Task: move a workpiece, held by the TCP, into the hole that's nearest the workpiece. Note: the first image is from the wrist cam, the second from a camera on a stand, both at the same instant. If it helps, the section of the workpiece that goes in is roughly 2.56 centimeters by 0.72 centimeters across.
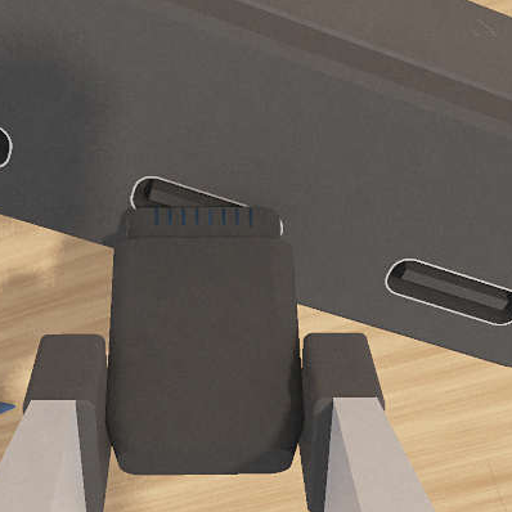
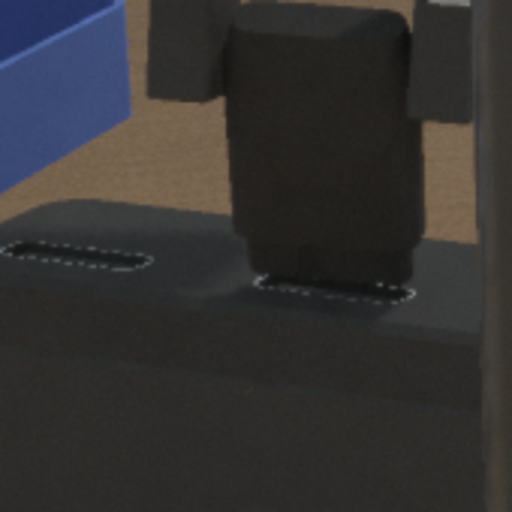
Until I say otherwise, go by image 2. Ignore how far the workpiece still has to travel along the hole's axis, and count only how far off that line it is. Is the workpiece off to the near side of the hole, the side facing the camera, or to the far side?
far
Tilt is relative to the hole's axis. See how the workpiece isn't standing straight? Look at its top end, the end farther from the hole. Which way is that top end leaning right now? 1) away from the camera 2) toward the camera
2
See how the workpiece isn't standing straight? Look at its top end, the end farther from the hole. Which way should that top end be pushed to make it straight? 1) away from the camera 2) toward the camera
1
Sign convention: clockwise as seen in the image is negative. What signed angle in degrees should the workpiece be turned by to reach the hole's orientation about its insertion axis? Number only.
-17.5
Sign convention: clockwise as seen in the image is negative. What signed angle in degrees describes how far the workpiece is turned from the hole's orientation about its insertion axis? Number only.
17.5
